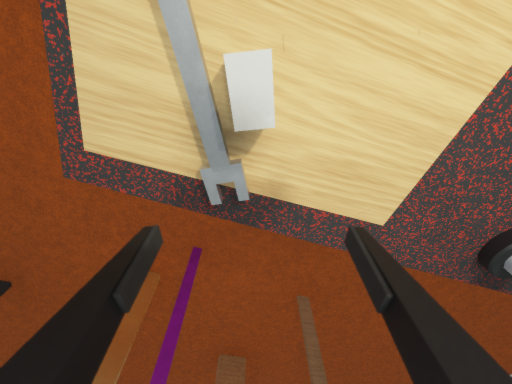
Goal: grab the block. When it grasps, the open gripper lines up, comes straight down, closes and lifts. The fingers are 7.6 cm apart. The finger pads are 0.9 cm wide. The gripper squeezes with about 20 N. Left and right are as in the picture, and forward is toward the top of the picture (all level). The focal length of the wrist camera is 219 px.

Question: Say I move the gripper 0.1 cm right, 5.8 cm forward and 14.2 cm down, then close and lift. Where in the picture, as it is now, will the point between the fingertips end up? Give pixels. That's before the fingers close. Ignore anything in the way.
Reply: [255, 59]

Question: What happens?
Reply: It's held firmly, and lifts cleanly.
